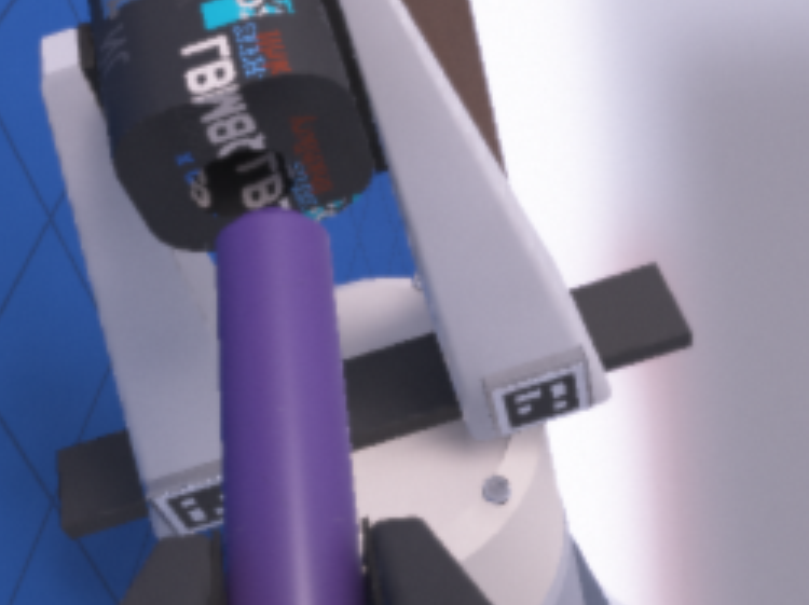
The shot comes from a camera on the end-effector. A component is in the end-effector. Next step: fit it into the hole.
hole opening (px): (244, 184)
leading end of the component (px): (271, 229)
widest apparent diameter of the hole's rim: 109 px
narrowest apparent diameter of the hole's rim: 65 px
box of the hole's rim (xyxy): [190, 149, 296, 216]
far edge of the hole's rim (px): (251, 214)
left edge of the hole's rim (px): (191, 196)
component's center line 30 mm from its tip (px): (290, 517)
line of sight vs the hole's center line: 53°
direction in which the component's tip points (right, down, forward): [-0.08, -0.79, 0.61]
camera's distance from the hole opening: 13.8 cm
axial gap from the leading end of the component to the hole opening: 12.3 mm
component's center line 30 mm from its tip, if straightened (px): (339, 504)
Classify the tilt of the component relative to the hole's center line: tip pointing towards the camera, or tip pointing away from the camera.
towards
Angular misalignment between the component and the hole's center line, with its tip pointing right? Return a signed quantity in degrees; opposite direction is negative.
9
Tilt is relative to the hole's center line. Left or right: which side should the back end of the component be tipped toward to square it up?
Right
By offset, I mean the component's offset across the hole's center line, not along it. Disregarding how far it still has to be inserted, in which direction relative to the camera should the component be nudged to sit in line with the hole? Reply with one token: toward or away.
away
